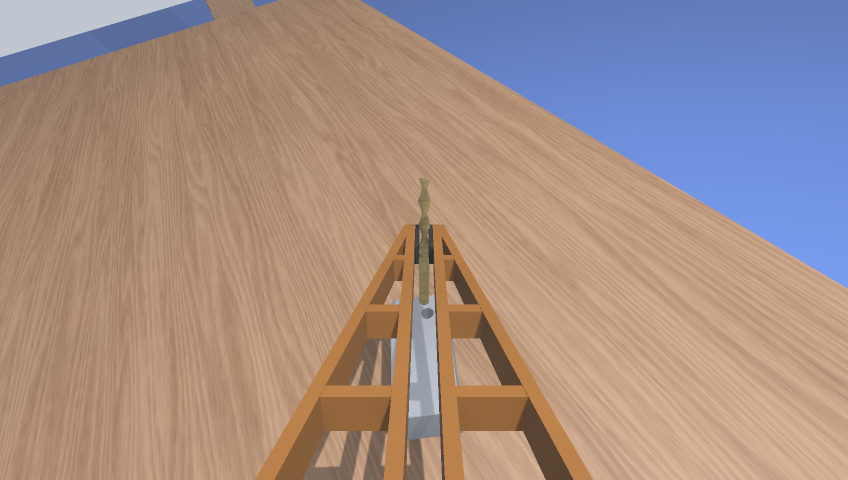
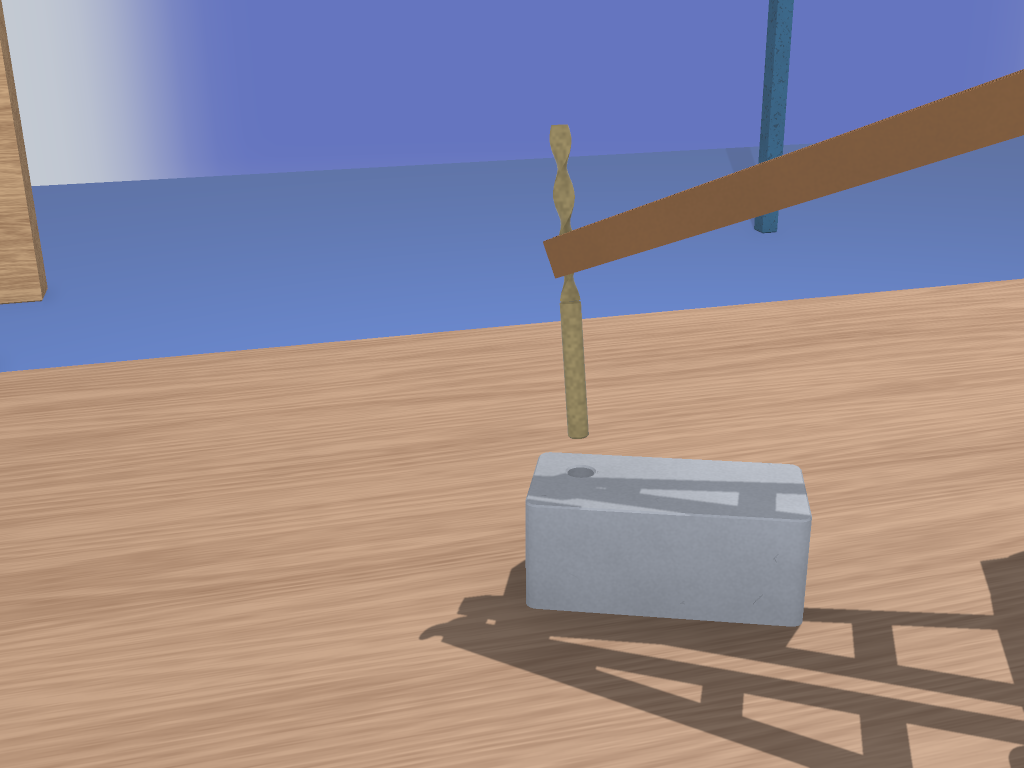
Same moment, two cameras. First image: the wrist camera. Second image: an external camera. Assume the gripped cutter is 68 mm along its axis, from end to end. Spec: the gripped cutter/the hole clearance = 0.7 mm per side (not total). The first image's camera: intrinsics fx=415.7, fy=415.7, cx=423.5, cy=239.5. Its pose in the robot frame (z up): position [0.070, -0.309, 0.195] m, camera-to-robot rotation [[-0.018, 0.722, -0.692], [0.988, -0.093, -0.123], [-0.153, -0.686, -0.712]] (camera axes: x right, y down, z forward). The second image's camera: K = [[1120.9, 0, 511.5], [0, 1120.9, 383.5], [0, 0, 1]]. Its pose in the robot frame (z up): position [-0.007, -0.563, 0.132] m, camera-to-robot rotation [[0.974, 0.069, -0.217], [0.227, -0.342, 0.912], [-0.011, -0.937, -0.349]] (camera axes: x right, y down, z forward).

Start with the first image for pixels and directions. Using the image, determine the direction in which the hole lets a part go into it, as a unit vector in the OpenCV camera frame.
[0.15, 0.69, 0.71]
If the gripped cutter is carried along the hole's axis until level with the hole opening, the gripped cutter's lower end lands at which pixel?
x=426, y=311
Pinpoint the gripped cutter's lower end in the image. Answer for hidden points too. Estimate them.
x=424, y=301
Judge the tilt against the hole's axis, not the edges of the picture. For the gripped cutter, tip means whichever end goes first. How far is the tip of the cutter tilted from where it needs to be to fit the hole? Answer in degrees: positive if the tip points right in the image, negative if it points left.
-10°
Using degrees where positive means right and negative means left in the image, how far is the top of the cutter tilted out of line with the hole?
10°
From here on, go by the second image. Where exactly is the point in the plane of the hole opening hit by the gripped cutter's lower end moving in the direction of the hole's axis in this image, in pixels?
x=578, y=471
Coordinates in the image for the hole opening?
x=580, y=471
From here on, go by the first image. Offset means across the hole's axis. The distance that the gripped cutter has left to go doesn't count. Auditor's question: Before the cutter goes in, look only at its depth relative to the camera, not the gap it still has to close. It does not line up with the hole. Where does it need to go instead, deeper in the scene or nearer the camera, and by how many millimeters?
Nearer the camera, 0.6 mm
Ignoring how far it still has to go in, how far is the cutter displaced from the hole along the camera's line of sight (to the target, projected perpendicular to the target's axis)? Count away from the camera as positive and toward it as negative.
+0.6 mm
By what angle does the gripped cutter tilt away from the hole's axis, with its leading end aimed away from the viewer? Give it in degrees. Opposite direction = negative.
-3
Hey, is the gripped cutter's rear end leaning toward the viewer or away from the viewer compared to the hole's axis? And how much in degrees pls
Away, 3°
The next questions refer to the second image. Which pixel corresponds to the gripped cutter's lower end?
x=578, y=437
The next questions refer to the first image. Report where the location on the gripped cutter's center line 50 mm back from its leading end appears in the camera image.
x=424, y=218
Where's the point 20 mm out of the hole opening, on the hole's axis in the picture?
x=420, y=288
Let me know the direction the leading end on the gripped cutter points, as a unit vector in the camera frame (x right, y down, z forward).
[0.00, 0.76, 0.65]
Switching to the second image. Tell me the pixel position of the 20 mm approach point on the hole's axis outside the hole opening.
x=581, y=388
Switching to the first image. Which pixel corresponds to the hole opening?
x=427, y=312
